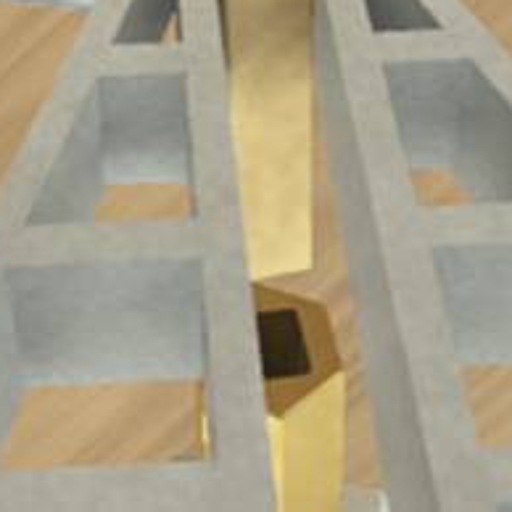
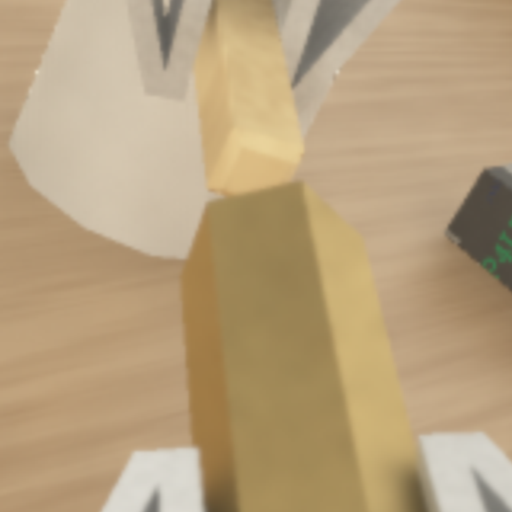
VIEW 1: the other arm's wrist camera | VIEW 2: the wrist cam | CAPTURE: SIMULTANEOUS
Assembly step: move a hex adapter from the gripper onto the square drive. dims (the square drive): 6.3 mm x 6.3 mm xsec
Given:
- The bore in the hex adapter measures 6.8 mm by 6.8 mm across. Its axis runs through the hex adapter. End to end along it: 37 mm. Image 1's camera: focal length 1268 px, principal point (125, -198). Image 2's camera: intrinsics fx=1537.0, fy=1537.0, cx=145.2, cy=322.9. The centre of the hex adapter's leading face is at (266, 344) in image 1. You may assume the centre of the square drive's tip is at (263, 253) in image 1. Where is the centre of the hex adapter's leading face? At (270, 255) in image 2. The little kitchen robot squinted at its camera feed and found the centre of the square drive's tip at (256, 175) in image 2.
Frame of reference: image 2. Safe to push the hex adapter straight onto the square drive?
No. Turn the hex adapter 4° clockwise, as seen from its rear end. Then guide it straight on.
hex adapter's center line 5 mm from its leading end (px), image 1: (266, 382)
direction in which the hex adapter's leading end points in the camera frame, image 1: [-0.06, -0.87, -0.49]
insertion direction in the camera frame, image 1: [-0.07, -0.87, -0.49]
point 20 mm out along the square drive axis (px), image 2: (279, 322)
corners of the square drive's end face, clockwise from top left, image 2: (238, 139), (298, 158), (273, 210), (214, 192)
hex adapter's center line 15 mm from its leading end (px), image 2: (290, 379)
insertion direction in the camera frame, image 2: [-0.02, -0.59, 0.80]
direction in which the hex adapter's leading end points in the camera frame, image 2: [-0.02, -0.59, 0.81]
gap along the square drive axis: 11.5 mm
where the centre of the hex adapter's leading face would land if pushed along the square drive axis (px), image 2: (257, 176)
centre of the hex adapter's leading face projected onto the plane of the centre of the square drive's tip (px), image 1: (264, 252)
